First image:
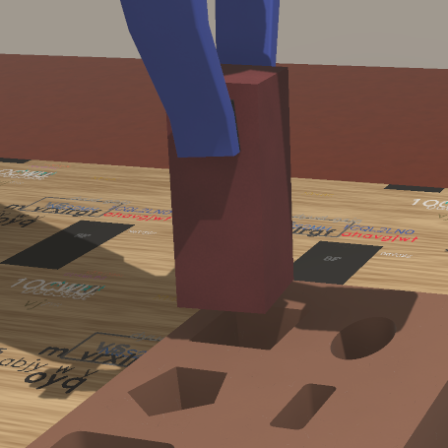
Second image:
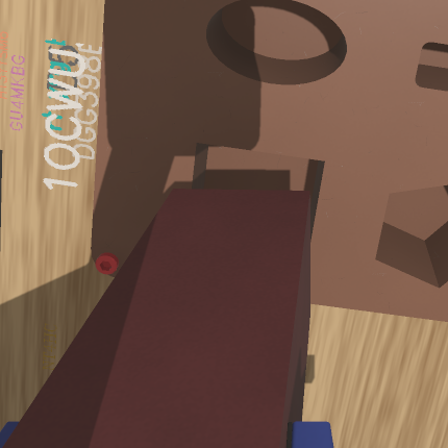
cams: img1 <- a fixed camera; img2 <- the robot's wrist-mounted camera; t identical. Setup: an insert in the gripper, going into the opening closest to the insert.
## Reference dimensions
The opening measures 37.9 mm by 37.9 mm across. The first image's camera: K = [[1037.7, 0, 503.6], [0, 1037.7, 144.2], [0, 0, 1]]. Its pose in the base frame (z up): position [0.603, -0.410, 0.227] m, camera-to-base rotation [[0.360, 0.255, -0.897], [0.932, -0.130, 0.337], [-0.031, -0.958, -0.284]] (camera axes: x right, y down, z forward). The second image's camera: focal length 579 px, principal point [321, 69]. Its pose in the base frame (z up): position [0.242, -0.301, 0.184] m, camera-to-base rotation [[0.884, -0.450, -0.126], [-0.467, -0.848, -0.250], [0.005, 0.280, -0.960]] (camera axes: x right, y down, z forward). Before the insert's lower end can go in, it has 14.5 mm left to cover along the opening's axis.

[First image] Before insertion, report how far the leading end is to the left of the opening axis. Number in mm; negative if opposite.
4

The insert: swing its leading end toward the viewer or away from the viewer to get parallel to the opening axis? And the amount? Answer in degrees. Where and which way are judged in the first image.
Away, 1°

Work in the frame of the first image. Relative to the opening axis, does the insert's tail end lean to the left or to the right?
Right

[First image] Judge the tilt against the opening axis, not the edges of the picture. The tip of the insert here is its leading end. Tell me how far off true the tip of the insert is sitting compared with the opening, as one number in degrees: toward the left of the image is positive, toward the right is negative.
4°

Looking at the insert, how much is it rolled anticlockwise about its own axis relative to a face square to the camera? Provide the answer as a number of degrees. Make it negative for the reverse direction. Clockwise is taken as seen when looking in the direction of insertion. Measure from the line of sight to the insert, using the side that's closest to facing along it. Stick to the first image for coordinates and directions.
-22

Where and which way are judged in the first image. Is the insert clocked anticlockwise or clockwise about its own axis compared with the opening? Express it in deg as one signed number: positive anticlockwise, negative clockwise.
9

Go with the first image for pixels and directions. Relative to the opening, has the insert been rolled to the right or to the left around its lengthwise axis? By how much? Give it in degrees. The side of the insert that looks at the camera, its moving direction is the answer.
Right, 9°

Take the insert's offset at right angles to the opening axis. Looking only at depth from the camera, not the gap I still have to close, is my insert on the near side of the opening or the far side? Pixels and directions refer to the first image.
It's on the far side.
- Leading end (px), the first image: [237, 292]
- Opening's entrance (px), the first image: [251, 325]
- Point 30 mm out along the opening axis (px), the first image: [244, 260]
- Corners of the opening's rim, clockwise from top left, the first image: [188, 341], [234, 302], [310, 310], [269, 350]
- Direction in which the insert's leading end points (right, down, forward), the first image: [-0.03, 0.97, 0.25]
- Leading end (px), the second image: [243, 251]
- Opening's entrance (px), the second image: [253, 209]
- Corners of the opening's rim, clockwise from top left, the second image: [196, 142], [325, 161], [305, 270], [184, 254]
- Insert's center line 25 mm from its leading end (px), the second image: [226, 307]
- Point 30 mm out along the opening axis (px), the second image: [240, 269]
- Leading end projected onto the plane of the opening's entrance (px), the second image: [249, 223]
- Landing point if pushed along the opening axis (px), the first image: [241, 323]
